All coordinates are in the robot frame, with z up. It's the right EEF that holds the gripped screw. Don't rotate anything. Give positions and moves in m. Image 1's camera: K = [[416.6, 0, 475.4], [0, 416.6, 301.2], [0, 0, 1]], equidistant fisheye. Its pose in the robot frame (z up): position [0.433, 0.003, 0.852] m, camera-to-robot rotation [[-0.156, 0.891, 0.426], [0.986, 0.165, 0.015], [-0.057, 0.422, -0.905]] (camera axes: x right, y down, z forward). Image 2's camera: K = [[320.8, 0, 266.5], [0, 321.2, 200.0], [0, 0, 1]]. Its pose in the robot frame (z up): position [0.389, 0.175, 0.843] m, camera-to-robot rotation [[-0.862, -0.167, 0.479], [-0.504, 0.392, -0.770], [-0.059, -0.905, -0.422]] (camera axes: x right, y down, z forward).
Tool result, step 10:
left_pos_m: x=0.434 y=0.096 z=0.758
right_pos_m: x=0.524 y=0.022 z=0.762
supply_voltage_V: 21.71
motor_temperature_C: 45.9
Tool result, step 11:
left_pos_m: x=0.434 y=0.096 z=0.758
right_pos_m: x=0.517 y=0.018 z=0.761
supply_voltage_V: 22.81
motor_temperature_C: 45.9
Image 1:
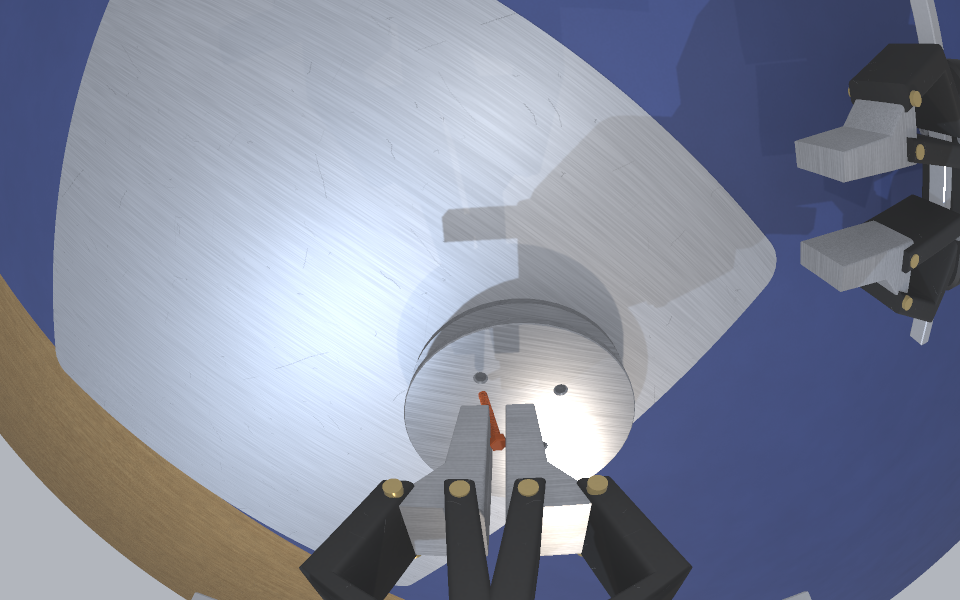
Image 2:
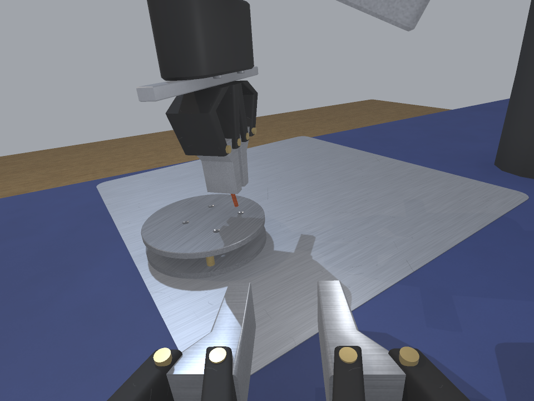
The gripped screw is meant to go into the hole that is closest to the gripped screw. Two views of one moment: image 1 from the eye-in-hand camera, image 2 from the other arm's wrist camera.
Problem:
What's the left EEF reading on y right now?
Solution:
0.096 m
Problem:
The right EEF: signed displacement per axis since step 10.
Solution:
x=-0.007 y=-0.004 z=-0.001
